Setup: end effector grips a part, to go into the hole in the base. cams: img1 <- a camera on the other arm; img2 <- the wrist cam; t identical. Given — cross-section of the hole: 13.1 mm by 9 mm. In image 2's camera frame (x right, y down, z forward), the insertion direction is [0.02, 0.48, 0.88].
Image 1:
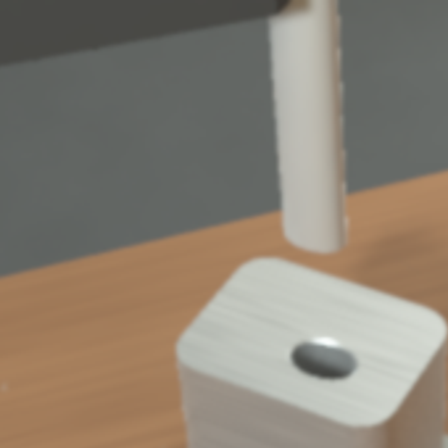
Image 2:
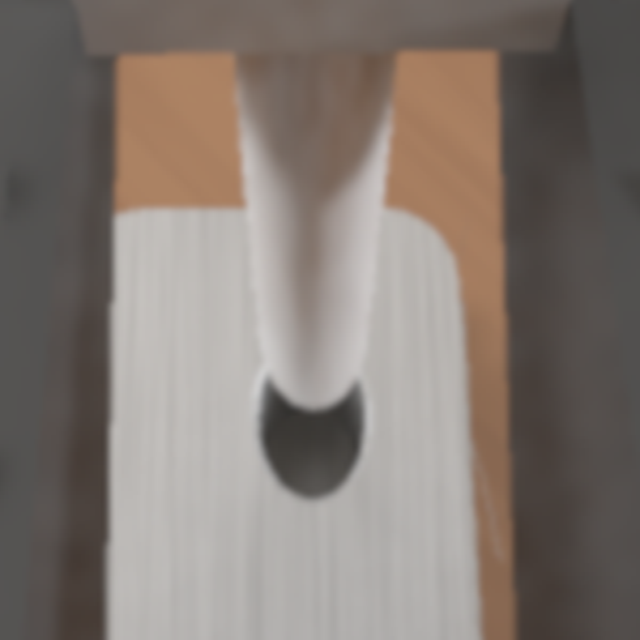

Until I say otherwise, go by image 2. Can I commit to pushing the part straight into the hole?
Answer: Yes. It's lined up and straight, so push it straight in.

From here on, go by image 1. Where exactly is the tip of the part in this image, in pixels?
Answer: [315, 237]

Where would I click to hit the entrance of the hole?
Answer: [323, 359]

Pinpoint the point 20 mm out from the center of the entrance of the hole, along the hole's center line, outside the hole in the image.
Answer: [319, 278]

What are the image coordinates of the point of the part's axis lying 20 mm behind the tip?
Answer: [310, 145]

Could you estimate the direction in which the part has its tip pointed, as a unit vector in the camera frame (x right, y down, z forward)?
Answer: [-0.04, 0.73, 0.68]

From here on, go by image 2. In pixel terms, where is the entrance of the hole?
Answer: [311, 415]

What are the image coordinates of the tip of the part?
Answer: [313, 323]

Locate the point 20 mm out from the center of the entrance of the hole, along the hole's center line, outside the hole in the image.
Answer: [312, 352]

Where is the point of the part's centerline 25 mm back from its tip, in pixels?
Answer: [313, 205]

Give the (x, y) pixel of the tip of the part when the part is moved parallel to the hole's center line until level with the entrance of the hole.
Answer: [312, 420]

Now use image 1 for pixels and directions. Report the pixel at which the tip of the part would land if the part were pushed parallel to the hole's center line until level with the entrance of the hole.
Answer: [321, 358]
